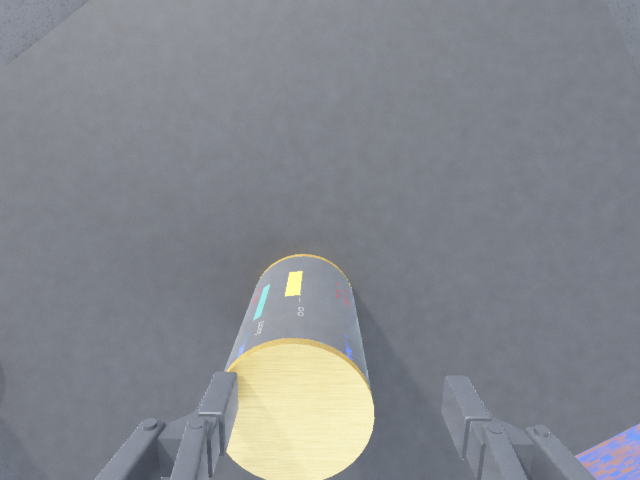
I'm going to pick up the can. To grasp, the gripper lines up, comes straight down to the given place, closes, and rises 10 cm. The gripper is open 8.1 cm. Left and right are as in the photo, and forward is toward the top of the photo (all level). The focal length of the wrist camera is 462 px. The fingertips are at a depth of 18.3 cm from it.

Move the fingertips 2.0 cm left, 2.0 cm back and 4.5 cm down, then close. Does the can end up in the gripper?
Yes

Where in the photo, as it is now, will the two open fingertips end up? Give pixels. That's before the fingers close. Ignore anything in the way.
(216, 375) and (378, 378)

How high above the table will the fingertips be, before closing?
8.0 cm
